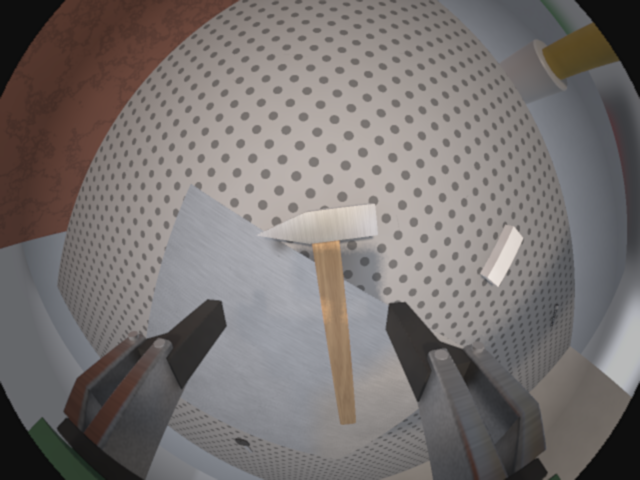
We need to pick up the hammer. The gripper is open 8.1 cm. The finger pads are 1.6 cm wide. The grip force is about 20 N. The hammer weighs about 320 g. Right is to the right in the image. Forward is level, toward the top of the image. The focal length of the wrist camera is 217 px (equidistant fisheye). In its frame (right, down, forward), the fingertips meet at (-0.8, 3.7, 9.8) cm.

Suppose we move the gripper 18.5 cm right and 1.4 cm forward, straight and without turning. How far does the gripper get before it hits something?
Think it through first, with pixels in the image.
Path of the gripper's tip: (302, 319) to (555, 272)
Height above the table: 8.4 cm to 8.4 cm
Nothing is in the way.
Answer: All the way
